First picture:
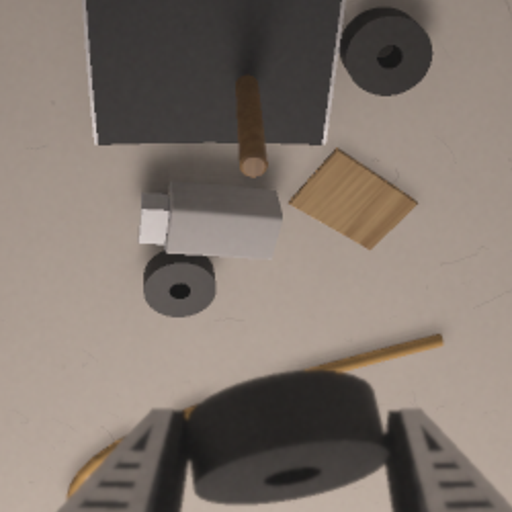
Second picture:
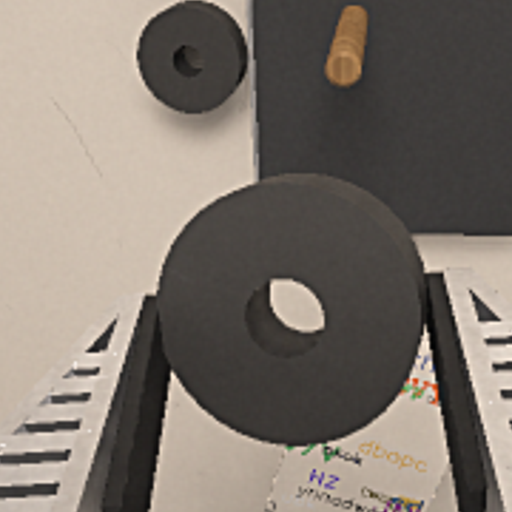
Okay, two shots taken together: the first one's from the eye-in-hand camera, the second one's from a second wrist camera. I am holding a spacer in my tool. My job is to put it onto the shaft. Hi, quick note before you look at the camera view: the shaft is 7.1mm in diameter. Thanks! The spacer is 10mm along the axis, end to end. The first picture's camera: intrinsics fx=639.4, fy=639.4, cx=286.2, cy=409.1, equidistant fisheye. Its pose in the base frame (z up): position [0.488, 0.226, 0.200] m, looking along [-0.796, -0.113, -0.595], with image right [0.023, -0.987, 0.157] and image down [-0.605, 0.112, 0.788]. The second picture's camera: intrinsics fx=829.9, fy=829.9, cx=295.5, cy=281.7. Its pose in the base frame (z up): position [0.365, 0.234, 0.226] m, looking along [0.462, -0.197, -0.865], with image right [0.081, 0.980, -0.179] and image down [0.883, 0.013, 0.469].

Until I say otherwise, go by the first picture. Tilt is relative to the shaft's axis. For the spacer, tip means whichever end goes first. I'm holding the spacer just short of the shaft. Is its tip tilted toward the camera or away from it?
Toward the camera.

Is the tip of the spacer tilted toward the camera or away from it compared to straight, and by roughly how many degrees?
Toward the camera, 16°

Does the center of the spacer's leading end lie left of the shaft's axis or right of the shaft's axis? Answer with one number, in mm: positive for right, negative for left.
0.7

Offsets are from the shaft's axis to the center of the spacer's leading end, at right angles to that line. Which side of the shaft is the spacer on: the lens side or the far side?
the lens side

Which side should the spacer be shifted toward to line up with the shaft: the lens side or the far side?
the far side

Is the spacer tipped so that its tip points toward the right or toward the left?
Its tip points toward the left.

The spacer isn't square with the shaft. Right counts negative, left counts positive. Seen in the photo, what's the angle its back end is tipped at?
-5°
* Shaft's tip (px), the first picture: (253, 166)
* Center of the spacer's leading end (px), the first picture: (280, 412)
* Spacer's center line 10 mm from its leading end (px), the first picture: (292, 475)
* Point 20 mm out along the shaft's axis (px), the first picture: (257, 211)
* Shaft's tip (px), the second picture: (343, 70)
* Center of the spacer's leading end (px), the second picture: (304, 296)
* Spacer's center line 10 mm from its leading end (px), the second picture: (284, 318)
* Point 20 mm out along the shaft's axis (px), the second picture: (336, 98)
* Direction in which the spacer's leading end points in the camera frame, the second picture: [0.23, -0.22, 0.95]
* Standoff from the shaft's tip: 81.0 mm
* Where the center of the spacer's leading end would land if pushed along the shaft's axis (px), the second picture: (343, 101)
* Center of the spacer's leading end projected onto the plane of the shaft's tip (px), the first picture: (254, 145)

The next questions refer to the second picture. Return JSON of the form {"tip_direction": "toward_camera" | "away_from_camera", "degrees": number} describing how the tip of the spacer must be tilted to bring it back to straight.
{"tip_direction": "toward_camera", "degrees": 13}

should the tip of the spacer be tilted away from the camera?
no
